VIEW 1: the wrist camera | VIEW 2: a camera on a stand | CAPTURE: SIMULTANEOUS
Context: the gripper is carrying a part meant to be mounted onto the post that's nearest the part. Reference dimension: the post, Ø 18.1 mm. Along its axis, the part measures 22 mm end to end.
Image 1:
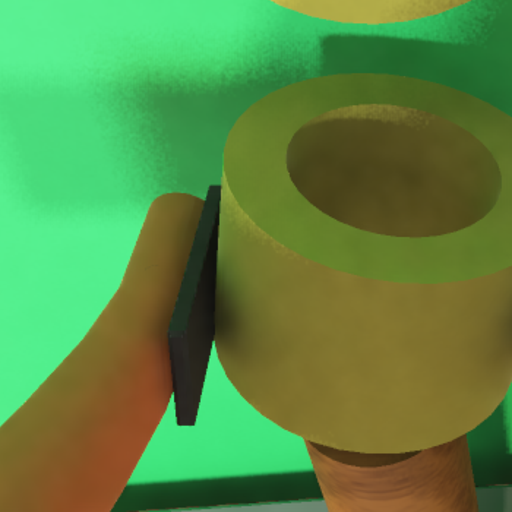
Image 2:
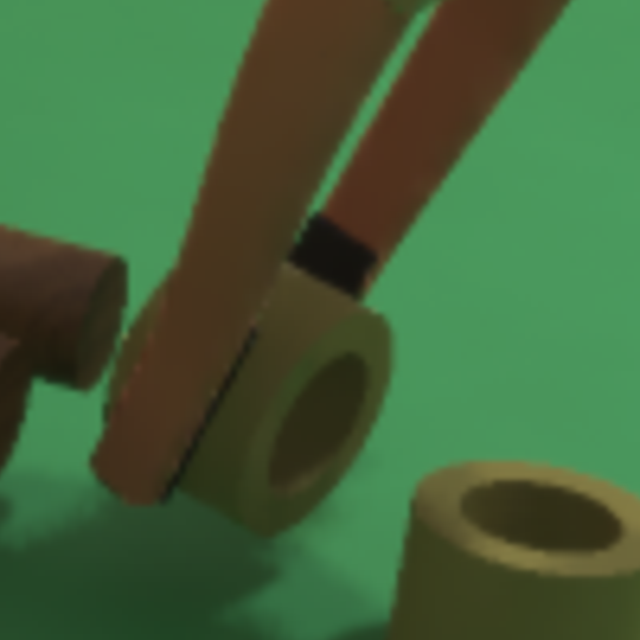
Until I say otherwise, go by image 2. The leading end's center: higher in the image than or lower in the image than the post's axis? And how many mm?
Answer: lower, 0.3 mm
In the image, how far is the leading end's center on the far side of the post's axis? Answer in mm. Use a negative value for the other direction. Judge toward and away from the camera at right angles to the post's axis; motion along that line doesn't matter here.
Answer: -0.5
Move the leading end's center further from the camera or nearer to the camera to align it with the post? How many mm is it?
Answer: further, 0.5 mm
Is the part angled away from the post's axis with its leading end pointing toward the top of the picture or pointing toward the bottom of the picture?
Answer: up
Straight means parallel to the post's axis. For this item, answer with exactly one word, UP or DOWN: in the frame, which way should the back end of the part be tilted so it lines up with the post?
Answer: UP
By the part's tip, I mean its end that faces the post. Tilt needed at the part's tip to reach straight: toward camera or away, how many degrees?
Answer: Toward, 12°
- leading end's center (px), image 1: (365, 332)
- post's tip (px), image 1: (375, 392)
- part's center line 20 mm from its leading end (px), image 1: (392, 179)
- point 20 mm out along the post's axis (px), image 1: (345, 275)
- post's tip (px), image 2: (102, 324)
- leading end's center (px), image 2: (180, 347)
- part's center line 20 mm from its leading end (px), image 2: (308, 419)
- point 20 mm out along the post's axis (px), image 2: (251, 364)
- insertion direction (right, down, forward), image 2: [-0.90, -0.26, 0.35]
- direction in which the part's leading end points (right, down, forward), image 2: [-0.73, -0.46, 0.50]
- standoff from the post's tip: 10.8 mm
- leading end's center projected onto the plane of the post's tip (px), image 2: (101, 326)
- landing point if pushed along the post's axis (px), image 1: (380, 391)
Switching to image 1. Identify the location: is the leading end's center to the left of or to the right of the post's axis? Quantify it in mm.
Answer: right, 0.5 mm
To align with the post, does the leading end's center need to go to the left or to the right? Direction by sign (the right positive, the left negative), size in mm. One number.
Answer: -0.5
